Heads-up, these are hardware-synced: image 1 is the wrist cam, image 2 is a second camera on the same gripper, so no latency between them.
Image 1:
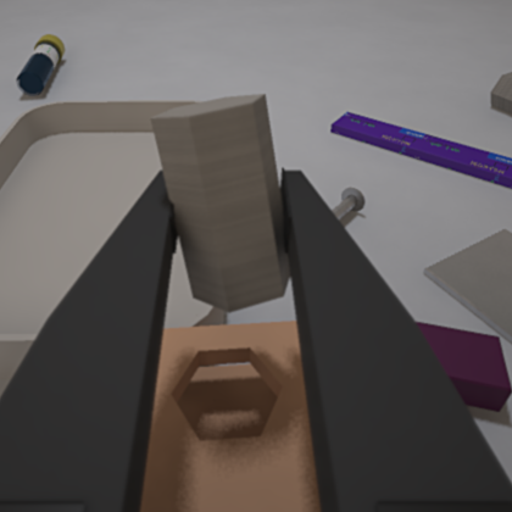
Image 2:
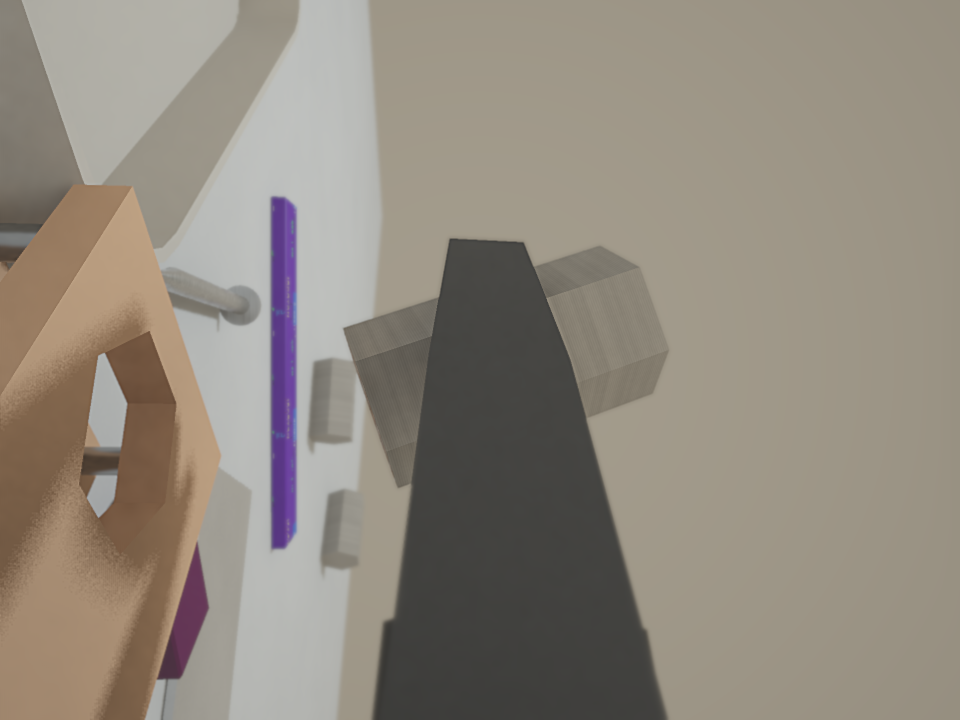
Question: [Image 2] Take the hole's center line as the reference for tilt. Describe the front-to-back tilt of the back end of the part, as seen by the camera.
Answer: Leaning away from the camera
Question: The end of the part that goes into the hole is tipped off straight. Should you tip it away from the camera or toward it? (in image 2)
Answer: away
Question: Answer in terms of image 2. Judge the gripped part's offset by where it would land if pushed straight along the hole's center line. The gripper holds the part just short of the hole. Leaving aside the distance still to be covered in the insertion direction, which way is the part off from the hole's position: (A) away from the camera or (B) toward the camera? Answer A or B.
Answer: A
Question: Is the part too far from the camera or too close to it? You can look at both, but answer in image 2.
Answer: Too far from the camera, by 10.5 mm.
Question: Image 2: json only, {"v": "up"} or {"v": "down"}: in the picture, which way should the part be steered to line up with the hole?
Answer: {"v": "down"}
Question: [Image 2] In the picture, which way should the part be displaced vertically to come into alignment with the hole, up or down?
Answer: Down
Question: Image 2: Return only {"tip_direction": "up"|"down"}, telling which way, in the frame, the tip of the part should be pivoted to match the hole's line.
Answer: {"tip_direction": "up"}
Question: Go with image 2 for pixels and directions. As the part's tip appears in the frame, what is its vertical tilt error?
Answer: Tip tilted down
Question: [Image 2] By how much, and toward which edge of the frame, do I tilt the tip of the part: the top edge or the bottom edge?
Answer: 20° toward the top edge
